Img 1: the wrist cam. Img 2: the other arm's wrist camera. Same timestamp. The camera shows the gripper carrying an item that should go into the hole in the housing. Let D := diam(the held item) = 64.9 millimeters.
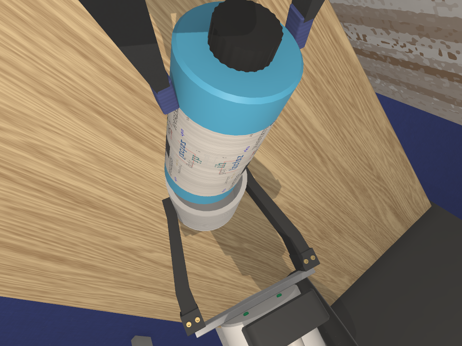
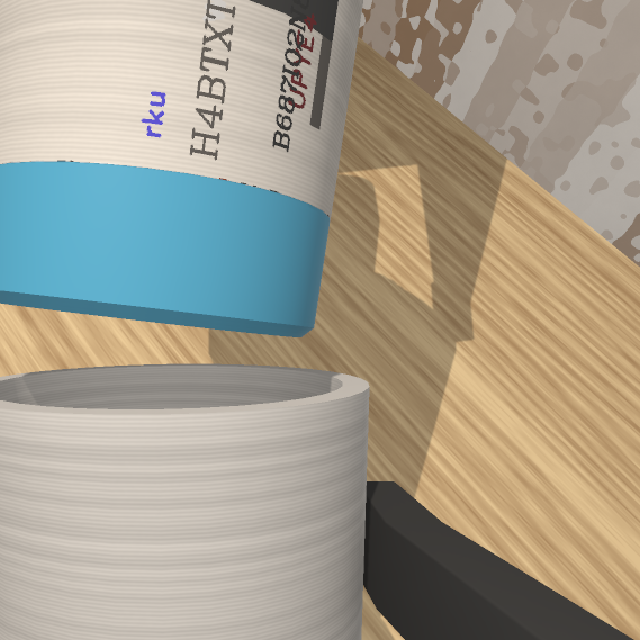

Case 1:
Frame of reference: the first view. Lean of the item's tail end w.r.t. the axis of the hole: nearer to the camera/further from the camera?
further
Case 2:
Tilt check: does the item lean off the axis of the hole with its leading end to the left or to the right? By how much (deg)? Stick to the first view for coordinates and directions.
left, 6.6 deg
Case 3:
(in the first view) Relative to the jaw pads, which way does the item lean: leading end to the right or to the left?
left
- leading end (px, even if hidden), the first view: [201, 170]
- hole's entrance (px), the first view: [206, 175]
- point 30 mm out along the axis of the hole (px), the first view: [207, 163]
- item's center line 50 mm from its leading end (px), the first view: [211, 141]
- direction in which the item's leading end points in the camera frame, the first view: [-0.22, 0.41, 0.88]
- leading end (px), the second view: [141, 318]
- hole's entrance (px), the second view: [162, 381]
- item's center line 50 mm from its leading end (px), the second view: [171, 41]
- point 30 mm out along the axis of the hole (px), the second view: [159, 219]
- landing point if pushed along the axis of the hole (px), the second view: [142, 380]
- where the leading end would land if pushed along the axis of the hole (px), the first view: [201, 174]
